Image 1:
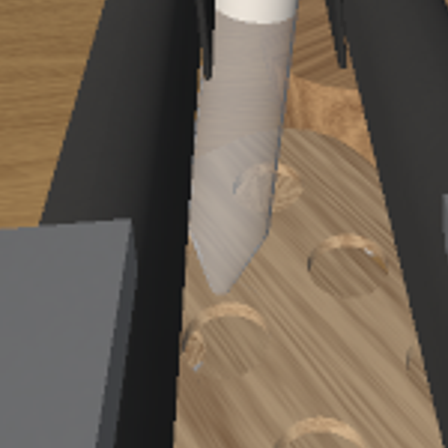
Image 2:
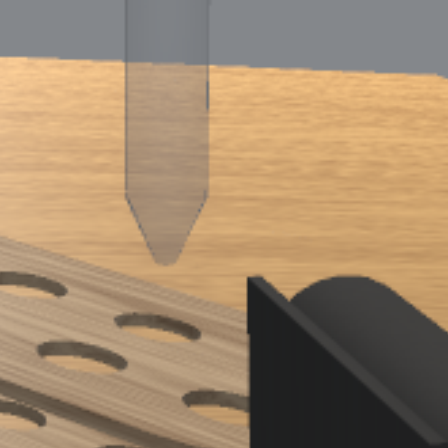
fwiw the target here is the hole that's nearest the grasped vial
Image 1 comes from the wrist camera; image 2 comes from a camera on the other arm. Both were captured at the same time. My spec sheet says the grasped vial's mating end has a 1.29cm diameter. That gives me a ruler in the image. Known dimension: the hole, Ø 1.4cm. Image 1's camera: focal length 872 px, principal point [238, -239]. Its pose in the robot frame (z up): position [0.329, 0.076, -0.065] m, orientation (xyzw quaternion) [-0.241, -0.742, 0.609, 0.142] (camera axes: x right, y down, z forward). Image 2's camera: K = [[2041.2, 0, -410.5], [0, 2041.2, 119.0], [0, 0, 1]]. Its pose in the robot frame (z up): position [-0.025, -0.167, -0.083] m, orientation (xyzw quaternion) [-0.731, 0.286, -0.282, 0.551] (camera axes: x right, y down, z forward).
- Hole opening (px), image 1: [226, 339]
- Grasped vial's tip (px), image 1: [220, 286]
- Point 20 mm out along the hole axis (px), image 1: [214, 231]
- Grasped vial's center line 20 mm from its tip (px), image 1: [233, 172]
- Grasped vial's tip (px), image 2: [165, 261]
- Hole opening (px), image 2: [157, 327]
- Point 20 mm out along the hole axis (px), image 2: [177, 210]
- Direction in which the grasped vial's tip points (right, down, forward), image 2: [0.08, 0.95, 0.30]
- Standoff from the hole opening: 11.0 mm
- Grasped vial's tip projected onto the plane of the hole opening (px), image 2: [154, 325]
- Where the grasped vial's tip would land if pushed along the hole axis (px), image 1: [226, 344]

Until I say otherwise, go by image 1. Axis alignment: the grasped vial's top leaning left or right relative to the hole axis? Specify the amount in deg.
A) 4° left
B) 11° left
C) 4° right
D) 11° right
D

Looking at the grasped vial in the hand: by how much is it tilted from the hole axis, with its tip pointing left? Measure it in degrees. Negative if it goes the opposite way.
11

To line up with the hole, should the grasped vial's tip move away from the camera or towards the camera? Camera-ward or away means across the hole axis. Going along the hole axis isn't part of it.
Away

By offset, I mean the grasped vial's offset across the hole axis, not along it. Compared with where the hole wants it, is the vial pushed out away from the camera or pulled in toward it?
Pulled in

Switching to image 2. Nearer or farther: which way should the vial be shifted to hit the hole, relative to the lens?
Nearer
